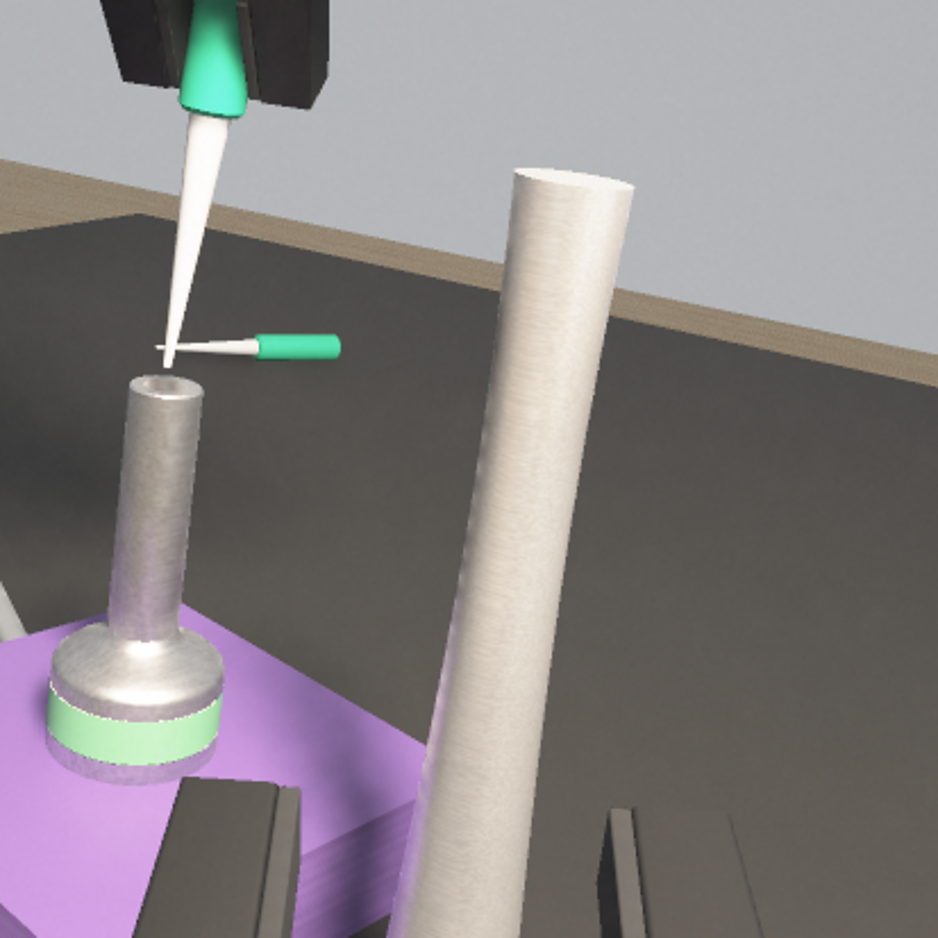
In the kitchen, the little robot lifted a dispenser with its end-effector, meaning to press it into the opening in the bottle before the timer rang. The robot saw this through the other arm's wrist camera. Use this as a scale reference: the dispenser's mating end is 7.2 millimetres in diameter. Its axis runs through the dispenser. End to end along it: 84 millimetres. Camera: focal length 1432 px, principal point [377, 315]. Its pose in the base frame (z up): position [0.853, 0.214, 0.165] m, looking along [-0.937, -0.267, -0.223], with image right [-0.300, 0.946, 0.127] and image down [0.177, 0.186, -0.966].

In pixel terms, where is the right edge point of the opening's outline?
[188, 387]
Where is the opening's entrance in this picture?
[166, 385]
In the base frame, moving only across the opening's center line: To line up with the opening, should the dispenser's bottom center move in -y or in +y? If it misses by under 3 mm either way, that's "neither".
neither
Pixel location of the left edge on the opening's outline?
[143, 383]
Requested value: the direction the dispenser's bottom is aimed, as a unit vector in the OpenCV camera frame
[-0.20, 0.95, 0.25]
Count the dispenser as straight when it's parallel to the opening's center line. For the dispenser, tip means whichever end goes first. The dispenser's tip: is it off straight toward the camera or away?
Away, by 2°.
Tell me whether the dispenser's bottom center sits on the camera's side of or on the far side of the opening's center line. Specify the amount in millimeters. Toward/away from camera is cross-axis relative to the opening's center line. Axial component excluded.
0 mm
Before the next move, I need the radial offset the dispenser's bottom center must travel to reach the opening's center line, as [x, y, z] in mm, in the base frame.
[-0.2, 0.2, 0.0]
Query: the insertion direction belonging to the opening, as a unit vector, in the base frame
[0.00, 0.00, -1.00]
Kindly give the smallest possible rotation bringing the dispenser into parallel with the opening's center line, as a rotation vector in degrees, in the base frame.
[5, 0, 0]
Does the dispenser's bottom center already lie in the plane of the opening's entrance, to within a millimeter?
no
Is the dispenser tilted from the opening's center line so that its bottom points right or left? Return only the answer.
left
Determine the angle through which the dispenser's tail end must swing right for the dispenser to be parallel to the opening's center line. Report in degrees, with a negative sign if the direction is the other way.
-4
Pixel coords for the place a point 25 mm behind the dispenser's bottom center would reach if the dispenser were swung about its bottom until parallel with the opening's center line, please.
[180, 226]
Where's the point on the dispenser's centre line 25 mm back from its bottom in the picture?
[190, 229]
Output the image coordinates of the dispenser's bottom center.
[167, 366]
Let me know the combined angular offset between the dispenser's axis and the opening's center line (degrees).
5
